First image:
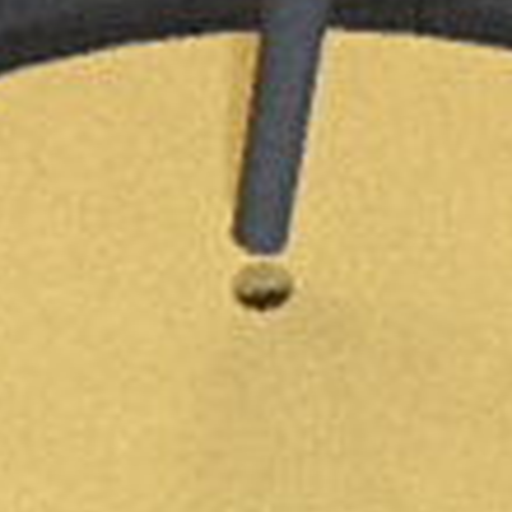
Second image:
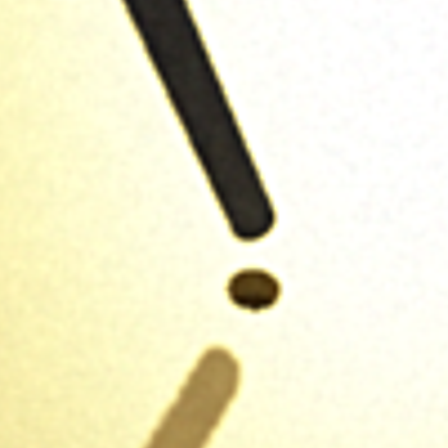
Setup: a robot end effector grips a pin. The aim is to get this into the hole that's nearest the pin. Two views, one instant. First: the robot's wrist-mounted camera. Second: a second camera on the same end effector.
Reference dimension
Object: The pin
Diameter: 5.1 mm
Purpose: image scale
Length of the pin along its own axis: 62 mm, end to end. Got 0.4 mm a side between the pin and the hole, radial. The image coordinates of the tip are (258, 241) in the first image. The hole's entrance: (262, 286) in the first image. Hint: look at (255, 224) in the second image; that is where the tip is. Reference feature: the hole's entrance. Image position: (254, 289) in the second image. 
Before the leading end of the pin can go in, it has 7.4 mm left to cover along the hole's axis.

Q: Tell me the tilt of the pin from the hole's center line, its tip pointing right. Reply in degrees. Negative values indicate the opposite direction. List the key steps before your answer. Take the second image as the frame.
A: Tip at (255, 224)
20 mm back along its center line: (186, 71)
If it were straight, that would be at (264, 51)
The difference has a component of 77.1 px left
At about 11.67 px/mm, that's 77.1 / 11.67 = 6.6 mm
Its back end leans asin(6.6 / 20) = 19° that way, so its tip points right
=> 19
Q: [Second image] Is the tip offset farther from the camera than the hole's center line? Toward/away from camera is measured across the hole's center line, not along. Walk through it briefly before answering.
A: The second image: tip at (255, 224), hole at (254, 289)
The first image: tip at (258, 241), hole at (262, 286)
Let g be the gap along the axis, d the offset away from the second image's camera, and s the offset to the right in the second image
s ≈ -0.3 mm
In the second image it looks 6.0 mm out along the axis: 0.66 g + 0.75 d = 6.0
In the first image it looks 3.8 mm out along the axis: 0.66 g - 0.74 d - 0.14 s = 3.8
Solving: g = 7.4 mm, d = 1.5 mm
=> Yes
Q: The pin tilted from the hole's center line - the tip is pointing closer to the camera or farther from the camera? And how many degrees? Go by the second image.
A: Farther, 5 degrees
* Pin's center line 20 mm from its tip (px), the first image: (291, 38)
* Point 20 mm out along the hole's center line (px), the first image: (225, 124)
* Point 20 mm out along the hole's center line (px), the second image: (262, 133)
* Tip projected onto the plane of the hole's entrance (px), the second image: (252, 278)
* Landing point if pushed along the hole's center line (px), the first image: (270, 296)
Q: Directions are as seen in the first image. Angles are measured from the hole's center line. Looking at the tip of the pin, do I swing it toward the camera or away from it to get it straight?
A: Away
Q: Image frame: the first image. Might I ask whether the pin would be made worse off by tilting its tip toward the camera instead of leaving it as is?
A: Yes
